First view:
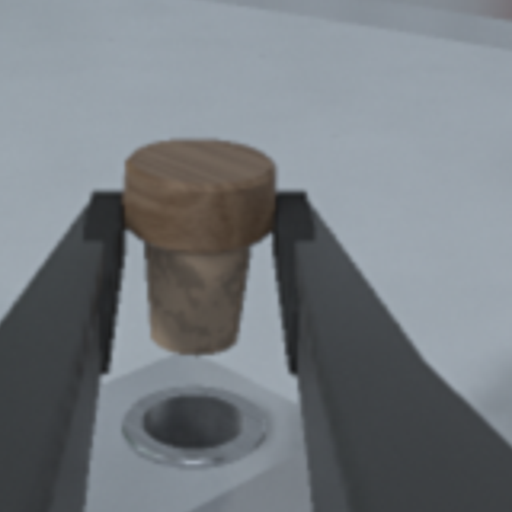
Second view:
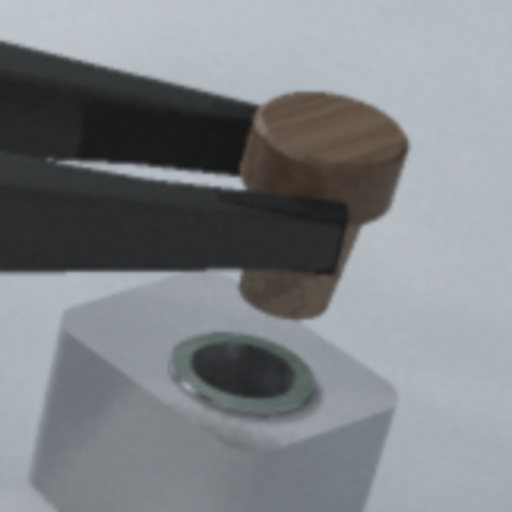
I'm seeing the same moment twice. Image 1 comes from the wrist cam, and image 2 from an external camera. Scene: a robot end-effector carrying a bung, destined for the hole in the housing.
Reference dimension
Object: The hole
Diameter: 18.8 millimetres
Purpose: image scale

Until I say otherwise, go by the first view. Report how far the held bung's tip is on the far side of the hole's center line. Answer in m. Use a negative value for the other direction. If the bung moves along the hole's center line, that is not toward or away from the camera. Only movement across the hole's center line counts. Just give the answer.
0.003
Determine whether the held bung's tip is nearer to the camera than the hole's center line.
No
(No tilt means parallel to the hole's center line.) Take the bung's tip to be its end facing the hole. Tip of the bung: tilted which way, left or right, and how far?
2° to the left
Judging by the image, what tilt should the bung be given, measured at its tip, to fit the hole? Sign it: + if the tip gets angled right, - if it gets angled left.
2°
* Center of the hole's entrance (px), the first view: [193, 421]
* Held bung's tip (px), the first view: [194, 335]
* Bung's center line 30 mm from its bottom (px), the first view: [200, 176]
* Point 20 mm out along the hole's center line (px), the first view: [193, 324]
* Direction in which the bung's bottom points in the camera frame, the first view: [-0.03, 0.96, 0.29]
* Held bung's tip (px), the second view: [283, 295]
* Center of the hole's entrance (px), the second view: [243, 370]
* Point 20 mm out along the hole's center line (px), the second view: [269, 271]
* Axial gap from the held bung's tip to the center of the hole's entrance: 0.016 m
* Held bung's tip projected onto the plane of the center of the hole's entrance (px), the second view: [262, 373]
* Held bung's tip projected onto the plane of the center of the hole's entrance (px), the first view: [194, 411]
